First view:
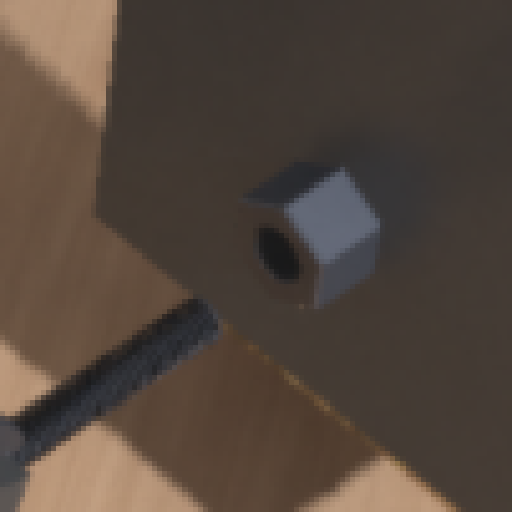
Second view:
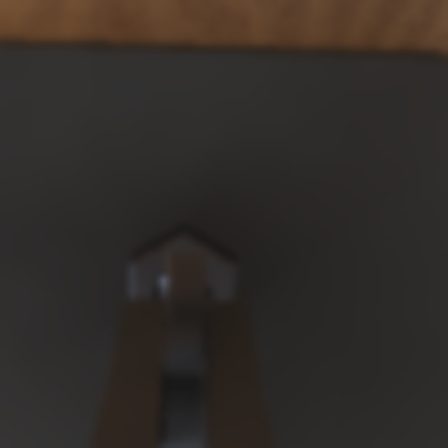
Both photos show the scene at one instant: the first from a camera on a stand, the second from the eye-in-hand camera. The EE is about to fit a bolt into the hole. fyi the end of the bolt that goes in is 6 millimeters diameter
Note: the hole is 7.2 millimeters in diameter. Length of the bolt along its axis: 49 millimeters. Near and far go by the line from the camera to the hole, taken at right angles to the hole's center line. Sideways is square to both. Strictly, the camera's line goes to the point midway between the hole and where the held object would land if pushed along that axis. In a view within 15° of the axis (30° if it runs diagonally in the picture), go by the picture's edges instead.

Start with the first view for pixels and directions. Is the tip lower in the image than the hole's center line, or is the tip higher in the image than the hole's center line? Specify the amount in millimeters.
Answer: lower, 1.4 mm
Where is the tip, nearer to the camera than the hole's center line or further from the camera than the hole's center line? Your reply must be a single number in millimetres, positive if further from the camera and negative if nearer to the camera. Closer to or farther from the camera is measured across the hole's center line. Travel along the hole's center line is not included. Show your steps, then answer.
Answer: Tip at [204, 318], hole at [276, 255]
Gap along the axis ≈ 10.7 mm
Pushed straight in, it lands at [271, 273]
Its miss has a component of 14.7 px further from the camera
Scale that way ≈ 4.75 px/mm
Offset = 14.7 / 4.75 = 3.1 mm
Answer: +3.1
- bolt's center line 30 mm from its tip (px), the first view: [11, 446]
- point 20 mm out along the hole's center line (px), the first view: [151, 338]
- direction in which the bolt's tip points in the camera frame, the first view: [0.76, -0.46, 0.46]
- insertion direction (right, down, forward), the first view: [0.76, -0.46, 0.46]
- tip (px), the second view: [186, 283]
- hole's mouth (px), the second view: [183, 295]
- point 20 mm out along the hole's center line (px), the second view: [181, 326]
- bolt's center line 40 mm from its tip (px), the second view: [184, 354]
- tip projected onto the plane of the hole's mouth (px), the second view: [186, 268]
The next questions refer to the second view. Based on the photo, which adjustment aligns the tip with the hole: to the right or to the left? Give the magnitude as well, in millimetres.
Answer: left, 0.4 mm
